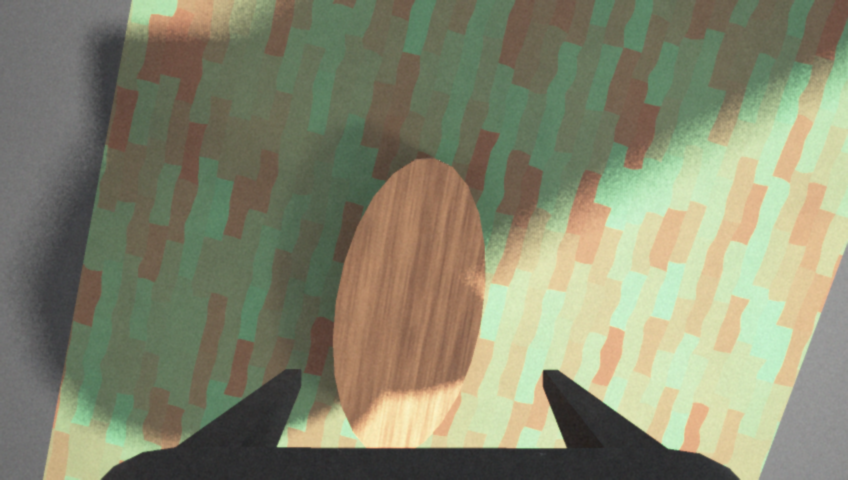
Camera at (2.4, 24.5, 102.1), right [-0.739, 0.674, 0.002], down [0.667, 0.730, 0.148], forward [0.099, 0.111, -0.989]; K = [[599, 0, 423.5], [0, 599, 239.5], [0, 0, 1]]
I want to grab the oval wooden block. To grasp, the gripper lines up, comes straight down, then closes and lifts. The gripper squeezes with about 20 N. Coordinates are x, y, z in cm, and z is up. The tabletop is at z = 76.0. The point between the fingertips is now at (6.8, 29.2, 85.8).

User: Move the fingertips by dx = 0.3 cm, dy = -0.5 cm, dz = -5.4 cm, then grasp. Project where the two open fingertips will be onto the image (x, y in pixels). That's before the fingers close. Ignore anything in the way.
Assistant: (315, 318) and (500, 319)

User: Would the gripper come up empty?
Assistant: Yes.

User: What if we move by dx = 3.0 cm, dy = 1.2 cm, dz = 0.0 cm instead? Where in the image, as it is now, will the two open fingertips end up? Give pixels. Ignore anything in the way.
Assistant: (254, 471) and (490, 472)

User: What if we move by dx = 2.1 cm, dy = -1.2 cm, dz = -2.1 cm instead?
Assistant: (242, 367) and (456, 368)

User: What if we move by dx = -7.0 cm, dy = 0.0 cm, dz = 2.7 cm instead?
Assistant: (497, 223) and (797, 224)

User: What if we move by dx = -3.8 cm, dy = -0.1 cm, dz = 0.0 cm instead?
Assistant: (396, 284) and (643, 285)

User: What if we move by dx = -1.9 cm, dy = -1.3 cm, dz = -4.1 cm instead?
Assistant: (338, 270) and (536, 270)

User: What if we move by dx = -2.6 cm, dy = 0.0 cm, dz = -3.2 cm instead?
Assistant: (375, 291) and (581, 291)
